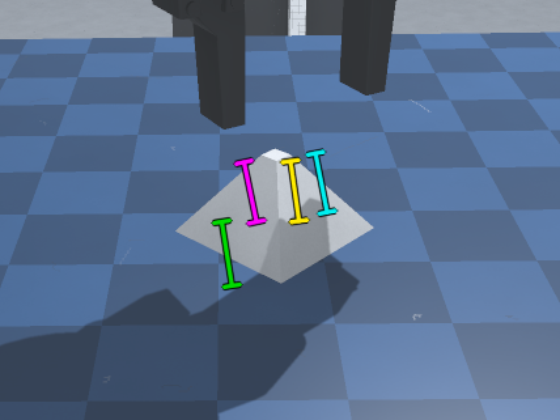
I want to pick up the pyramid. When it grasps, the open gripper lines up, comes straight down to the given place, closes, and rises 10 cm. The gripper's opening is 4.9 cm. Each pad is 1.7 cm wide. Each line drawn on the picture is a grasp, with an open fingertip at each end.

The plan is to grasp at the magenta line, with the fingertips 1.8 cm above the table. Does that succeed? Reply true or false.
false
